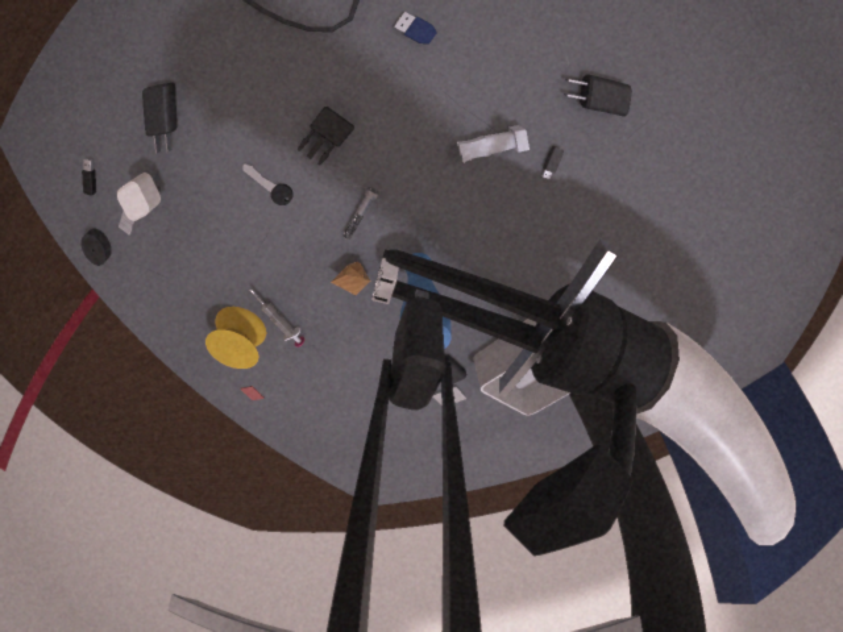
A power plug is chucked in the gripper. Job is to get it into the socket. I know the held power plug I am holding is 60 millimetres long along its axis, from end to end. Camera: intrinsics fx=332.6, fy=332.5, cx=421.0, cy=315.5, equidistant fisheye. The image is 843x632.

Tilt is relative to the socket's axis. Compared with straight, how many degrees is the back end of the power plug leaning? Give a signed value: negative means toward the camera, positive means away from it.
-7°
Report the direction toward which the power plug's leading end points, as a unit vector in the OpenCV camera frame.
[0.01, -0.58, 0.82]
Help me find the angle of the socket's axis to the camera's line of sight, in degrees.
39 degrees
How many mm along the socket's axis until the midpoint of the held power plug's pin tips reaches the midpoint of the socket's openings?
1.0 mm
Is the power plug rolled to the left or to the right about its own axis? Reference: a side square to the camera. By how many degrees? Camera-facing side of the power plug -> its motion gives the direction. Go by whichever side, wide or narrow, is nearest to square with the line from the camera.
Right, 16 degrees
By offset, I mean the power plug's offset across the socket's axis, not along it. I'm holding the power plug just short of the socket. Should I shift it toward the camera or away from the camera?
I should shift it toward the camera.
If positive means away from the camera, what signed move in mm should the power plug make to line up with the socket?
-3.6 mm
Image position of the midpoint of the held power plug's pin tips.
(418, 301)
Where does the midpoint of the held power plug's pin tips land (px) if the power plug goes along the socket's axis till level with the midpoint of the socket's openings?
(418, 300)
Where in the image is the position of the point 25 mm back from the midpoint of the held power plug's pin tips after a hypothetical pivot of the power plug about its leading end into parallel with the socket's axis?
(415, 336)
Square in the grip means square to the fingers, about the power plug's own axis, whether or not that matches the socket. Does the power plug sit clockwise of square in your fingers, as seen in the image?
Yes
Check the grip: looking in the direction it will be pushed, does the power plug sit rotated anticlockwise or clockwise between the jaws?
It sits rotated clockwise between the jaws.
